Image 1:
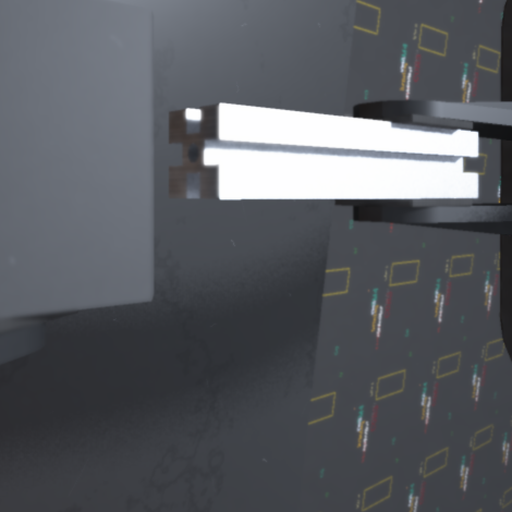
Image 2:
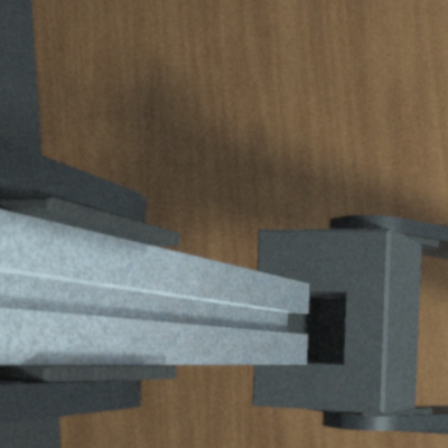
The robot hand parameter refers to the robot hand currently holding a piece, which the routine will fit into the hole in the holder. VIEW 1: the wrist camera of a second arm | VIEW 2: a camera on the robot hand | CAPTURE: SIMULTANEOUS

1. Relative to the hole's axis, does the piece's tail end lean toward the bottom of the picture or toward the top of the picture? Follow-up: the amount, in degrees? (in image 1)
0 degrees
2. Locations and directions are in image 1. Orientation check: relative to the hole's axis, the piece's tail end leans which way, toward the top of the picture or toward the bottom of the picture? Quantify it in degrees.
0 degrees
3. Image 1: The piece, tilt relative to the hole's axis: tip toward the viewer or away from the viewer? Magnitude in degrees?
0 degrees
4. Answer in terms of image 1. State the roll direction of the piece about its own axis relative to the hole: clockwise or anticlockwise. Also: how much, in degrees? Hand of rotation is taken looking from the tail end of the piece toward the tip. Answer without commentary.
0 degrees
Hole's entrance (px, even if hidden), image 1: (96, 148)
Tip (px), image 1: (193, 153)
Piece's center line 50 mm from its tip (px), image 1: (390, 163)
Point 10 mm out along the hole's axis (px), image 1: (156, 151)
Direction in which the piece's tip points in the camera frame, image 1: [-0.72, 0.00, -0.70]
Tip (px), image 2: (271, 323)
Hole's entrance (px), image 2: (311, 327)
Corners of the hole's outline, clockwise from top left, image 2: (279, 290), (346, 291), (344, 365), (277, 362)
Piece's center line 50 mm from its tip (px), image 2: (68, 300)
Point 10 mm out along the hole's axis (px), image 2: (289, 325)
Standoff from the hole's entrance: 17.0 mm
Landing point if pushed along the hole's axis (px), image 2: (311, 327)
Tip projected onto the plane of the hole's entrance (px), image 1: (96, 148)
